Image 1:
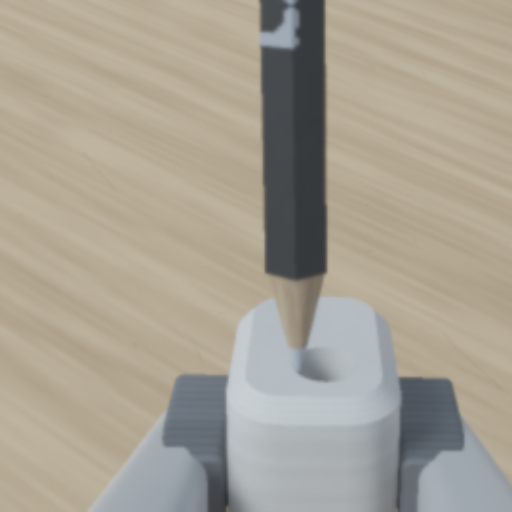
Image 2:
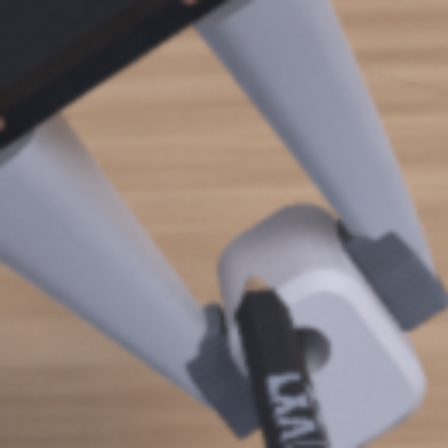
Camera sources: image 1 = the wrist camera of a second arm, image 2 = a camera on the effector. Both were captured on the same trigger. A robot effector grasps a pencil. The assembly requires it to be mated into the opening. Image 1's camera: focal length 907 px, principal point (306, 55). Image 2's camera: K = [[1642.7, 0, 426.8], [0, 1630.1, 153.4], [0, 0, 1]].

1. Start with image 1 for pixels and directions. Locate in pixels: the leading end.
(298, 369)
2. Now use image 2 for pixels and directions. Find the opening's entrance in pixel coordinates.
(302, 351)
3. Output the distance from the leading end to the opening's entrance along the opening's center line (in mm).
11.3 mm
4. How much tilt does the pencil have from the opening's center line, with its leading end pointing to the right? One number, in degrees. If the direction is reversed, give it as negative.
-1
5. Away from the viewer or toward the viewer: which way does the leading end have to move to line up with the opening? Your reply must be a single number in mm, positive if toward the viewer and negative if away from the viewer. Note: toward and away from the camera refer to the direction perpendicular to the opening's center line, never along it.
-20.1
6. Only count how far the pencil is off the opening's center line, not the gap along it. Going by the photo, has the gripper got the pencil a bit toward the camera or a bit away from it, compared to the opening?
A bit toward the camera, 20.1 mm.
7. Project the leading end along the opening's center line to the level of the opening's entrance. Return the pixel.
(243, 240)
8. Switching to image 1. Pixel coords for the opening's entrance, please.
(325, 363)
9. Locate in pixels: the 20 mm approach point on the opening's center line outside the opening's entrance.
(327, 218)
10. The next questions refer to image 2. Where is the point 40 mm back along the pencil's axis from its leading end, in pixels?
(290, 419)
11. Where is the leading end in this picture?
(251, 273)
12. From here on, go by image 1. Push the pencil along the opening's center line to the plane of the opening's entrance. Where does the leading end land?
(297, 464)
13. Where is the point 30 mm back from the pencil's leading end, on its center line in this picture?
(294, 91)
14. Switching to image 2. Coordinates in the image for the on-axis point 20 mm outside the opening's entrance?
(320, 419)
